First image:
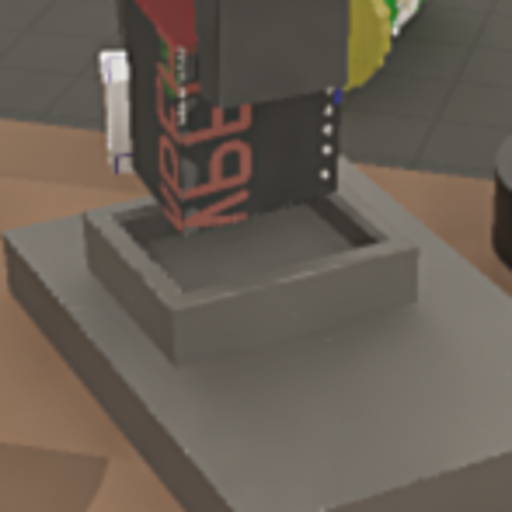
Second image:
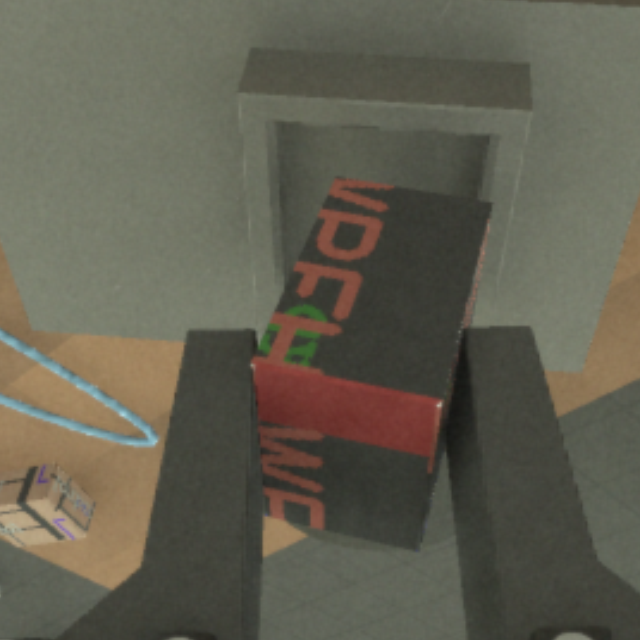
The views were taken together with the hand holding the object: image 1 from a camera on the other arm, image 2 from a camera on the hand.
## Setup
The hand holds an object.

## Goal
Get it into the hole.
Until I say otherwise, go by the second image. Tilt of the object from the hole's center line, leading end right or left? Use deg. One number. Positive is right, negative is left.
9.4
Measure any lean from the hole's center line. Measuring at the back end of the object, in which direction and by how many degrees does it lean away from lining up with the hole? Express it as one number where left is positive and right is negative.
+9.4°
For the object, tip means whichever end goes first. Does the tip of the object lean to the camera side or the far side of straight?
It leans to the far side, by 2.3°.
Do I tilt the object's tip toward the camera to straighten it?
Yes.
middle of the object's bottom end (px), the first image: (233, 181)
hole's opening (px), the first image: (248, 227)
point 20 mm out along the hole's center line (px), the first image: (245, 119)
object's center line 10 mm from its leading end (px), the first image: (234, 132)
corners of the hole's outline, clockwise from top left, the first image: (117, 215), (305, 171), (381, 238), (186, 289)
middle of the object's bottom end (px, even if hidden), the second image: (406, 272)
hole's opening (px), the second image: (376, 240)
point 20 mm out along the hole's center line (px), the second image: (365, 340)
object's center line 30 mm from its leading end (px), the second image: (354, 430)
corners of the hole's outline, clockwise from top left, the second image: (274, 127), (490, 141), (459, 333), (284, 320)
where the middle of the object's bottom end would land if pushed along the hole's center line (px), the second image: (408, 241)
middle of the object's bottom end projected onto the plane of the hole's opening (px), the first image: (235, 216)
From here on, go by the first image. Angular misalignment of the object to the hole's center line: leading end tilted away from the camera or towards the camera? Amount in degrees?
away, 9.5°
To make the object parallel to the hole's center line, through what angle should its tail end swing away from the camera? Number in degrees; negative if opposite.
9.5
